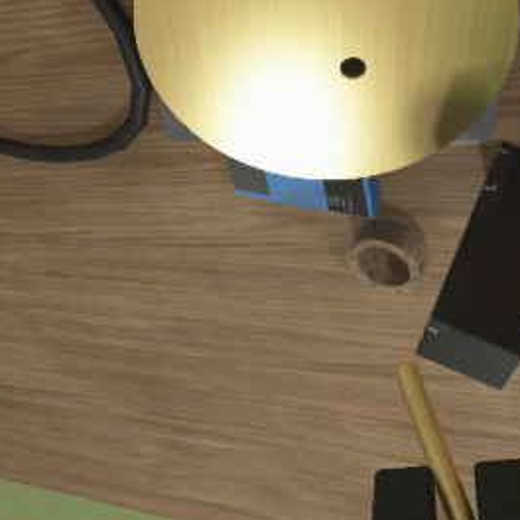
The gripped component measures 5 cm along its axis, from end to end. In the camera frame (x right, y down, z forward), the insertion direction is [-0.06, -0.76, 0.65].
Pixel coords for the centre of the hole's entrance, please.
[353, 68]
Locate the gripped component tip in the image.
[404, 367]
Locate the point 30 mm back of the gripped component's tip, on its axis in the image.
[456, 506]
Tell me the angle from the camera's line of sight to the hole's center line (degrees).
37°
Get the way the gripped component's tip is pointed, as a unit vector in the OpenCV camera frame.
[-0.29, -0.72, 0.63]
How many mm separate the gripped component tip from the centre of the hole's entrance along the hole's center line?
79.4 mm
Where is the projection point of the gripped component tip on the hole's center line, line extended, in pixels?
[366, 331]
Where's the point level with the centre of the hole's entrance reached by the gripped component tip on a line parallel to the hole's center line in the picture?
[382, 108]
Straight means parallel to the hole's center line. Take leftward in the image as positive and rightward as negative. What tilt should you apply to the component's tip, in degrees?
-14°
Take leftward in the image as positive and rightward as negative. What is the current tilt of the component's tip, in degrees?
14°
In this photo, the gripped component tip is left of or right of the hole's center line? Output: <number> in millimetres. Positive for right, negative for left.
6.9
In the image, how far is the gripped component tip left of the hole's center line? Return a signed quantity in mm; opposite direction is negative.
-6.9
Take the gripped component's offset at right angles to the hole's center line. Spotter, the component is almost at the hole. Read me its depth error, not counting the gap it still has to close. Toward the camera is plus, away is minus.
-13.5 mm
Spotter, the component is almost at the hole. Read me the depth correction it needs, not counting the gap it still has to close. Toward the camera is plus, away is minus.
+13.5 mm
